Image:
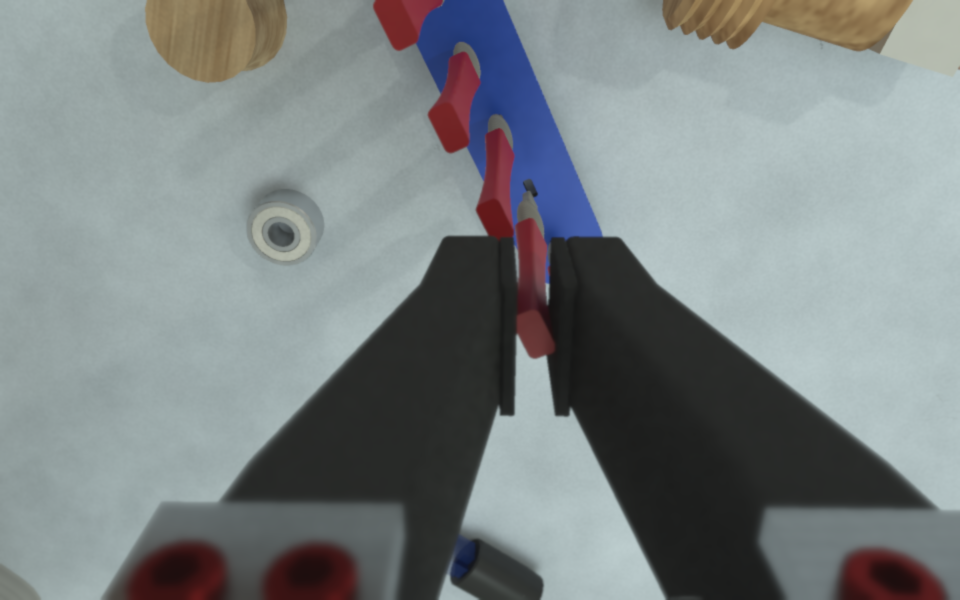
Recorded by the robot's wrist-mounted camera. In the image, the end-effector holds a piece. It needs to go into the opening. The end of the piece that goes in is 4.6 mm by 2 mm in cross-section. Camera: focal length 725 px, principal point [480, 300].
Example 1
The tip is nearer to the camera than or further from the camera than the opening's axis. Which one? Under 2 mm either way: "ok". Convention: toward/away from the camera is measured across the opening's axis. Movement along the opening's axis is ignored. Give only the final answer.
Nearer
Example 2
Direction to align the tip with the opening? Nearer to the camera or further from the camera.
Further
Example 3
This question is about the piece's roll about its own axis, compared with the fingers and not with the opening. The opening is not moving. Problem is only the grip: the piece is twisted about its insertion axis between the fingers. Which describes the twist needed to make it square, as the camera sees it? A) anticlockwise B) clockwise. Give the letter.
B
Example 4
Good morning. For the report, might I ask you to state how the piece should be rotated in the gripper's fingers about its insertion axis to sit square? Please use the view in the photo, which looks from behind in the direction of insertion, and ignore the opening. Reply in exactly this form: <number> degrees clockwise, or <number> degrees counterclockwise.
26 degrees clockwise
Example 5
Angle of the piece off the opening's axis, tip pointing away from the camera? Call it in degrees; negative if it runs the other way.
4
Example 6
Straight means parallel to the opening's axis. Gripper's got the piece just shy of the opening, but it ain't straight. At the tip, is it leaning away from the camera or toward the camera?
Away
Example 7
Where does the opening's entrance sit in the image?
[530, 188]
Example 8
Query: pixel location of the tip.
[530, 200]
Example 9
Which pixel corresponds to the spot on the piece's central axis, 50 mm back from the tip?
[532, 294]
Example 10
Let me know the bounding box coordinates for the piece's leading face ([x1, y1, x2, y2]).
[522, 190, 537, 210]
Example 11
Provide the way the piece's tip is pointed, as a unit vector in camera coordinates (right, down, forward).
[0.05, -0.43, 0.90]
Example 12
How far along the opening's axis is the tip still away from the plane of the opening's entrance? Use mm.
14.5 mm
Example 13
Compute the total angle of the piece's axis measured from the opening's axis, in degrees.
4°
